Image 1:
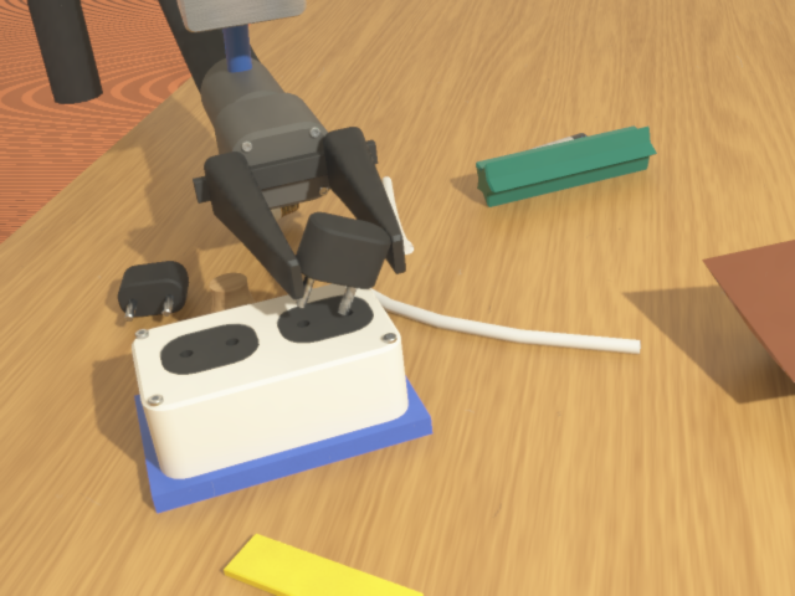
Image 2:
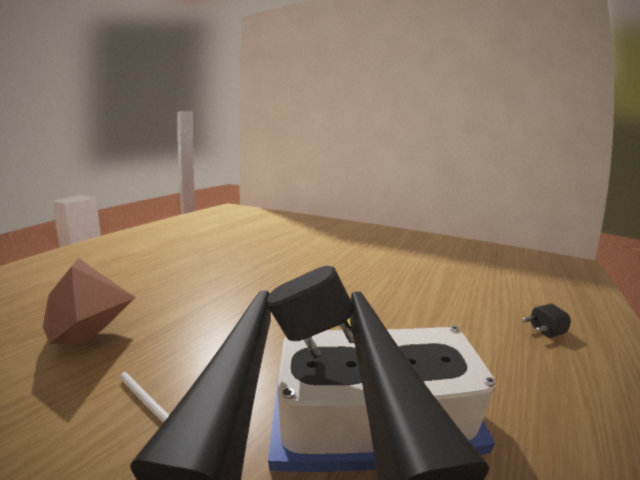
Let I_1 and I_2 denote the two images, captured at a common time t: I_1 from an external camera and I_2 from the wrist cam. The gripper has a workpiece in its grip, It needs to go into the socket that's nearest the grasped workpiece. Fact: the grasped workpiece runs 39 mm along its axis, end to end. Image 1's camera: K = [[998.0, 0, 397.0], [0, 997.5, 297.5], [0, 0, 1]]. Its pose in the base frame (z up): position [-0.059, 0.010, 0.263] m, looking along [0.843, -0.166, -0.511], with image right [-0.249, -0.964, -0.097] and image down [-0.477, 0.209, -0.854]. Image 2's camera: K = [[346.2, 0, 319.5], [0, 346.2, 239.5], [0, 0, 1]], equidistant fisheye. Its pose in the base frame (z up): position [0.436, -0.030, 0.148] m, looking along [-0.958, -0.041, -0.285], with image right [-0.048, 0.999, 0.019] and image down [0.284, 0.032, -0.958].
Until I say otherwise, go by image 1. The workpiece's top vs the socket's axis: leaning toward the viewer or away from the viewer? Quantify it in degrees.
4° away

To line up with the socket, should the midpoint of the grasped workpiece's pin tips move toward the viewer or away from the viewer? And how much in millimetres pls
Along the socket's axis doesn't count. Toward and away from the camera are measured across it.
4.1 mm away

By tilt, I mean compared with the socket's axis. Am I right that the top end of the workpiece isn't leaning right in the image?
No
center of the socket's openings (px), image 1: (325, 318)
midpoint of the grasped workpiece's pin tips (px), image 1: (321, 309)
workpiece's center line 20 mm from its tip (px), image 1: (336, 267)
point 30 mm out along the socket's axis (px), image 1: (315, 255)
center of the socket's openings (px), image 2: (331, 364)
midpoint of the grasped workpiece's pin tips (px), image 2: (335, 348)
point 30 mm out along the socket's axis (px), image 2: (334, 311)
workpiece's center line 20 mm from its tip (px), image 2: (317, 316)
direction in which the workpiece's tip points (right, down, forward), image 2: [0.43, 0.87, 0.26]
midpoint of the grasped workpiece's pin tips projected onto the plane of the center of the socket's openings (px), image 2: (334, 359)
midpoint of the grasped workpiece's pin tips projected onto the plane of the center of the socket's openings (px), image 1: (323, 323)
